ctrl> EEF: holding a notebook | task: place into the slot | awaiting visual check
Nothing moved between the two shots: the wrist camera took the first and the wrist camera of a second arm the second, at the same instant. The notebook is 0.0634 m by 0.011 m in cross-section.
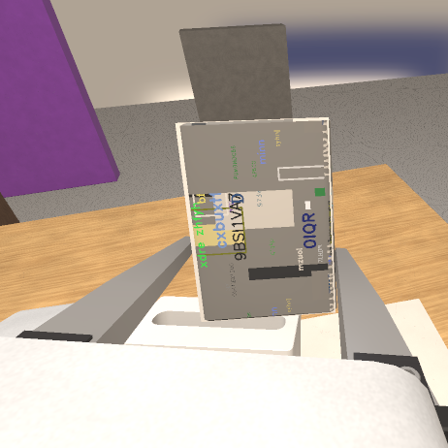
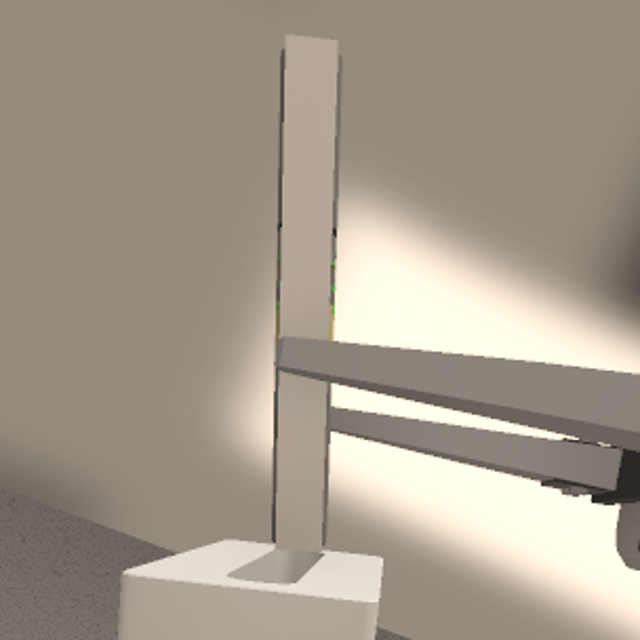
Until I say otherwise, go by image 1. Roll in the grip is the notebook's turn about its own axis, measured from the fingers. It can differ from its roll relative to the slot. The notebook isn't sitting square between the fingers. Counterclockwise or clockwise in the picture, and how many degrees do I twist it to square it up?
Clockwise, 3°
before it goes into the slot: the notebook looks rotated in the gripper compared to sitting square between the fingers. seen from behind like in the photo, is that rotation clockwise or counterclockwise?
counterclockwise
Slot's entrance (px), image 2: (284, 562)
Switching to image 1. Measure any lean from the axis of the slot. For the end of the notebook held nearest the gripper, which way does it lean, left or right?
left
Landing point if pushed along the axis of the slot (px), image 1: (271, 322)
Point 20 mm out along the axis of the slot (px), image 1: (217, 282)
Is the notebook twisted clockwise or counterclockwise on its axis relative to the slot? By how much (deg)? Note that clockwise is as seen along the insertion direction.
6° counterclockwise
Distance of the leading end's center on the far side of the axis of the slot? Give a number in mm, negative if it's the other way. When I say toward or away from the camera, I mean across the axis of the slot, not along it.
-6.7
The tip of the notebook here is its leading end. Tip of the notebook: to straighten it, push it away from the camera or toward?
Away
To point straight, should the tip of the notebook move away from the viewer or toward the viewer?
away
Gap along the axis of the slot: 5.3 mm
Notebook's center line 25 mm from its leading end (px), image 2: (304, 422)
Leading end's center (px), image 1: (271, 312)
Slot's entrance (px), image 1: (219, 319)
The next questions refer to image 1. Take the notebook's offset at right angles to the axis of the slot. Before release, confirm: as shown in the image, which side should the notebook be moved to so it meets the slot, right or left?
Left
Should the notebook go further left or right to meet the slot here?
left
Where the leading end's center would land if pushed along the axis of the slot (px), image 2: (299, 552)
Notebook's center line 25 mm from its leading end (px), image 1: (267, 263)
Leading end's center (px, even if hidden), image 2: (301, 529)
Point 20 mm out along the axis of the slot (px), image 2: (294, 464)
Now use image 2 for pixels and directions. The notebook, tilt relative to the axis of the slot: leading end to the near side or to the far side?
Far side
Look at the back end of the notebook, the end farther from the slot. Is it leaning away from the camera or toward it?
Toward it
